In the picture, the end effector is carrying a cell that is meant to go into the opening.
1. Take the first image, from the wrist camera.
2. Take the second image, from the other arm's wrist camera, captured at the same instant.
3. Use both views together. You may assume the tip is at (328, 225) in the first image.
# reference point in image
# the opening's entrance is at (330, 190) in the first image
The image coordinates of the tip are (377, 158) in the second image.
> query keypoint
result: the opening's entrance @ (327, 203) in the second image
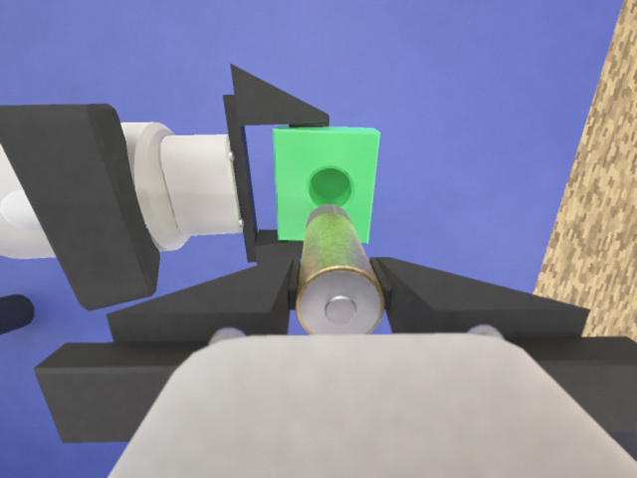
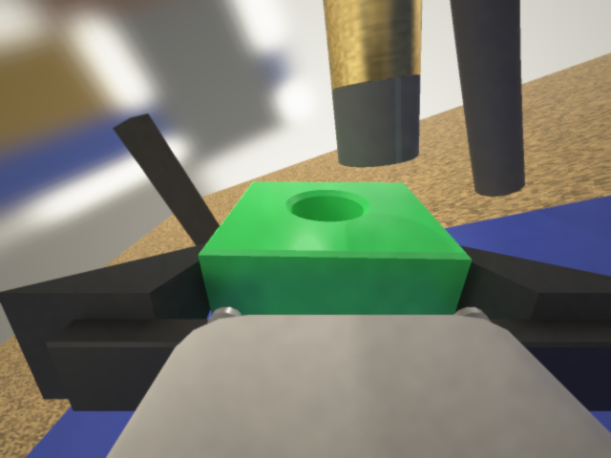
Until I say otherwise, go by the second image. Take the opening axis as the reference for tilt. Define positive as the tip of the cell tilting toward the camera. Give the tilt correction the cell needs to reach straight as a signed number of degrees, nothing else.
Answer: -2

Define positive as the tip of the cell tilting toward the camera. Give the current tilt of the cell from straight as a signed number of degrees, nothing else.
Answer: 2

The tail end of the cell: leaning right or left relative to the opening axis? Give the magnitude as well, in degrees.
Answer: Left, 8°

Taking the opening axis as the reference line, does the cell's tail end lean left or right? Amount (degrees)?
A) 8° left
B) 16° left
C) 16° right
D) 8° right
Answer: A
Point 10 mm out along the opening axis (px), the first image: (329, 196)
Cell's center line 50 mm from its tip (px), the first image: (335, 271)
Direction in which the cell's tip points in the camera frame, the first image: [-0.02, -0.31, 0.95]
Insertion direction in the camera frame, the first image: [0.03, -0.43, 0.90]
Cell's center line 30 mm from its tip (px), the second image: (372, 25)
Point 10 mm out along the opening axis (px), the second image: (328, 170)
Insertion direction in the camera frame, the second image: [0.00, 0.89, 0.45]
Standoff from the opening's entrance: 13.2 mm
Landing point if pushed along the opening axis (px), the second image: (372, 204)
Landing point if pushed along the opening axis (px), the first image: (328, 215)

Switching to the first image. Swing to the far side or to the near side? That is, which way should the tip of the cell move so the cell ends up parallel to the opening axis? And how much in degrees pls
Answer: Near side, 8°

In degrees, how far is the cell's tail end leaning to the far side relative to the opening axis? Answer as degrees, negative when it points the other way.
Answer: -8
